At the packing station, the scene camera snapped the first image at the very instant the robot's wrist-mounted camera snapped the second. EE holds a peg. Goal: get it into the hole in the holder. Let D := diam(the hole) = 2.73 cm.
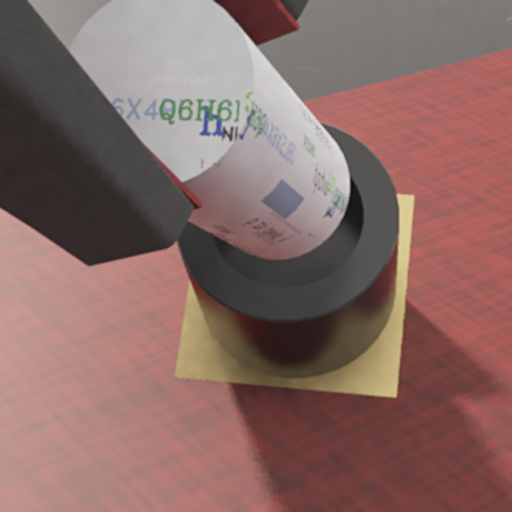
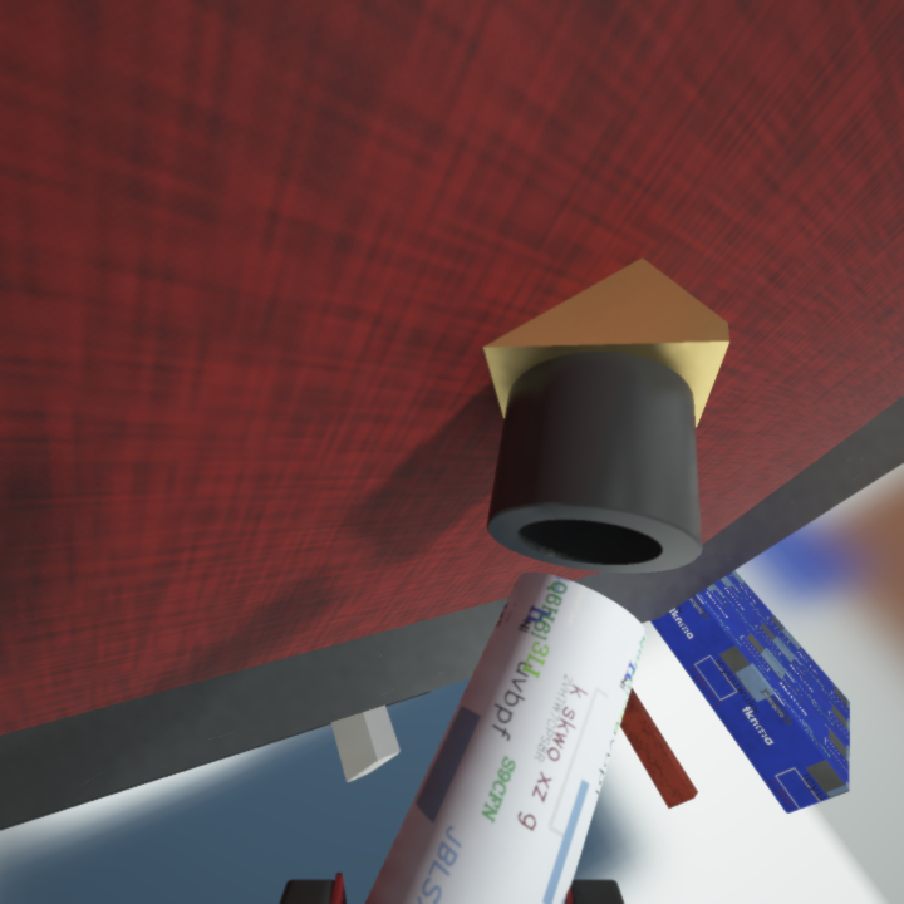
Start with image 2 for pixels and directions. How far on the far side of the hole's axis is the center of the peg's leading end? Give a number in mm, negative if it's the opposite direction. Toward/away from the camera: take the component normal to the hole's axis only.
0
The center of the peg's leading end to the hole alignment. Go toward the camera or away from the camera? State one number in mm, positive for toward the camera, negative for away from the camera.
0
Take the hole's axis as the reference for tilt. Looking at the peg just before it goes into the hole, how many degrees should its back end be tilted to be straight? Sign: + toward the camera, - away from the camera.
-8°
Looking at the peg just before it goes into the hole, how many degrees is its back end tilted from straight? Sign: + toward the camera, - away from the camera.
+8°
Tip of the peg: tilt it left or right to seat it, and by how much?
Left by 16°
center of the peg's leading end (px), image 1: (278,188)
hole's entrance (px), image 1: (286,215)
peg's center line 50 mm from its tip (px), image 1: (183,109)
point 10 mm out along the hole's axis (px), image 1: (282,190)
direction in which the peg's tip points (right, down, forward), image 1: [0.20, 0.08, 0.98]
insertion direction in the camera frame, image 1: [0.04, 0.35, 0.94]
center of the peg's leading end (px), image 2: (578,607)
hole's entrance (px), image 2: (586,544)
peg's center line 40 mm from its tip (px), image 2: (480,859)
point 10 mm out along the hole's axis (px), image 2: (583,596)
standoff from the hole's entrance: 12 mm
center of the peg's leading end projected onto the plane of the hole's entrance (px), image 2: (582,543)
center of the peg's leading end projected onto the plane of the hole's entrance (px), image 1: (283,219)
